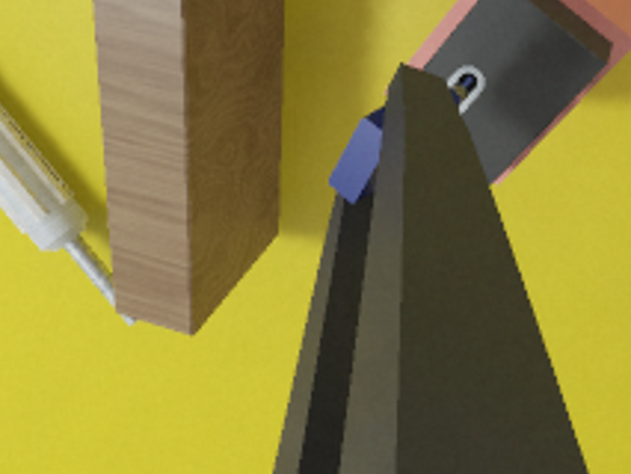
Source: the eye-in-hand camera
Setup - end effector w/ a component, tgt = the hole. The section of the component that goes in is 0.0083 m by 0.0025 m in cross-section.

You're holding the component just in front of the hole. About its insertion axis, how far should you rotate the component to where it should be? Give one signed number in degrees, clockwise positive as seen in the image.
+8°
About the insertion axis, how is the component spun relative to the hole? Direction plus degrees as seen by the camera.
CCW 8°
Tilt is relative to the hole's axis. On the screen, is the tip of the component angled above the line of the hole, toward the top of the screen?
No
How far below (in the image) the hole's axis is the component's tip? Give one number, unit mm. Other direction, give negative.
-1.9
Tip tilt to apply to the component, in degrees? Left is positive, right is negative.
+13°
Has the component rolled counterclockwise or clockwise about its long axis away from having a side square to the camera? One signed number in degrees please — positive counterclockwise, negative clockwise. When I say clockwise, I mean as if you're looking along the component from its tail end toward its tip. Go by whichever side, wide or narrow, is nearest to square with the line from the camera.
24
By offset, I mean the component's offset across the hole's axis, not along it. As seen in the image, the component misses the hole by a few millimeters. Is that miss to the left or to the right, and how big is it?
To the right, 1.3 mm
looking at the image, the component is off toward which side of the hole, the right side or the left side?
the right side
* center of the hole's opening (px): [458, 93]
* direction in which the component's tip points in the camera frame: [0.51, -0.26, 0.82]
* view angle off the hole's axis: 26 deg
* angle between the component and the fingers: 36 deg
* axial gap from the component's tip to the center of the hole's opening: 9.8 mm
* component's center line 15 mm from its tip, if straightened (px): [425, 145]
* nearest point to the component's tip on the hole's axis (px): [443, 115]
